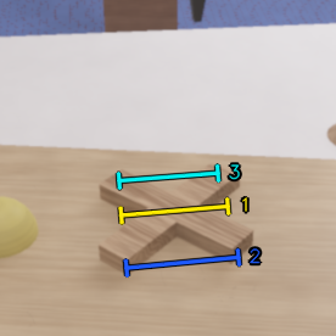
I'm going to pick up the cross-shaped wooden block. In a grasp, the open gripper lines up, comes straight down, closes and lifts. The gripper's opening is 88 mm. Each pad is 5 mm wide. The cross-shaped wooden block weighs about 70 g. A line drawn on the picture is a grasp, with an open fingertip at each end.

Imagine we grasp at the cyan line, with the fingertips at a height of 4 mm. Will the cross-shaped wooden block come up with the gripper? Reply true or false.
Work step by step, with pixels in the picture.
Open fingertips: [119, 180] and [217, 173]
Way in: a finger hits the cross-shaped wooden block at [219, 163].
Answer: false
